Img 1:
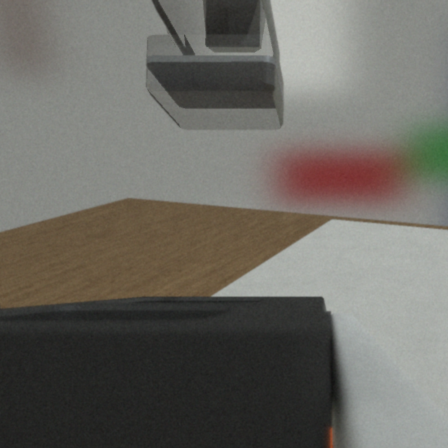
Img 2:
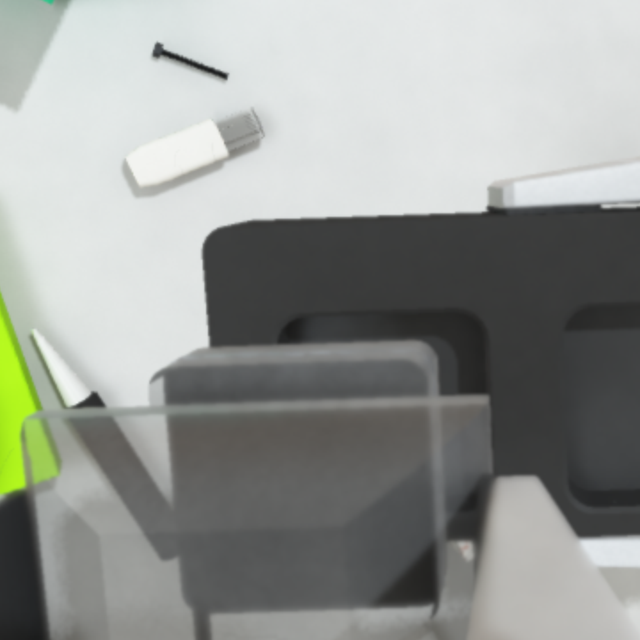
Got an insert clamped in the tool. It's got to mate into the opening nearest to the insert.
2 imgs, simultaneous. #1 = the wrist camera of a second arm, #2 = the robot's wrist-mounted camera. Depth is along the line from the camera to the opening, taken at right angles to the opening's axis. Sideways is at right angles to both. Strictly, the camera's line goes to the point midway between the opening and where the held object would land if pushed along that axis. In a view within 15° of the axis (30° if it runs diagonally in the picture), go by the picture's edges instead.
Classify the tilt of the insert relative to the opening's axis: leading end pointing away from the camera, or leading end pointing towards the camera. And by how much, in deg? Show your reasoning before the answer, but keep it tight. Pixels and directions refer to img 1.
If it were straight, the insert would be seen about 109° from end-on
It's seen about 109° from end-on
Its back end leans 109 - 109 = 0°
=> 0°
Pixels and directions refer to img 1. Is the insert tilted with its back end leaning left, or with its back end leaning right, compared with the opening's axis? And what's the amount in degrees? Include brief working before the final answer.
Leading end at [221, 112]
30 mm back along its center line: [223, 3]
If it were straight, that would be at [223, 3]
The difference has a component of 0.1 px left
At about 3.83 px/mm, that's 0.1 / 3.83 = 0.0 mm
Its back end leans asin(0.0 / 30) = 0° that way
=> 0°
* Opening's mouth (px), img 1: [193, 299]
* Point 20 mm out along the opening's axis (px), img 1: [194, 221]
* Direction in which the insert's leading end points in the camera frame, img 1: [0.00, 1.00, -0.08]
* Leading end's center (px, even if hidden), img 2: [319, 464]
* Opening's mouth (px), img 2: [384, 417]
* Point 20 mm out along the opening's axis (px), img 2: [366, 449]
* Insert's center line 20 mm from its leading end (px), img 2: [281, 518]
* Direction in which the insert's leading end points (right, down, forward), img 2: [0.00, -0.15, 0.99]
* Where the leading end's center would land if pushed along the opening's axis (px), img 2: [375, 381]
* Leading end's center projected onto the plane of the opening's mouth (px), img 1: [218, 299]
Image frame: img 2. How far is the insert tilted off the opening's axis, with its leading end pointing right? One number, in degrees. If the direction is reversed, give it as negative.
0
